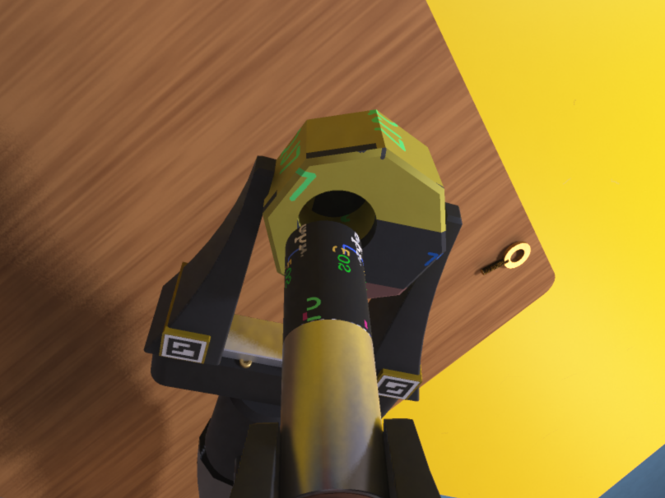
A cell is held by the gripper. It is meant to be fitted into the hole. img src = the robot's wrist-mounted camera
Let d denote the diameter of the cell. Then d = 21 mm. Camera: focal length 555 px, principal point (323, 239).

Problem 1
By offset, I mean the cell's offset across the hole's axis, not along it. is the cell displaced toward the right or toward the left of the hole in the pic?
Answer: toward the left
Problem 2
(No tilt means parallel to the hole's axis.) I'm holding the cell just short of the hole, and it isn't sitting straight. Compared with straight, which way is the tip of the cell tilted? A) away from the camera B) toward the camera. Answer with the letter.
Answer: B
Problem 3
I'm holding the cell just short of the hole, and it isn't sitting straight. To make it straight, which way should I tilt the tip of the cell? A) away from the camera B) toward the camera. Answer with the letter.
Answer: A
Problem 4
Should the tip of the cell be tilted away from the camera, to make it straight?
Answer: Yes
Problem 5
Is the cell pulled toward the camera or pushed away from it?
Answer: pushed
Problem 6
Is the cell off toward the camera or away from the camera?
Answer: away from the camera
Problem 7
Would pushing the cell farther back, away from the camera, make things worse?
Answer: Yes
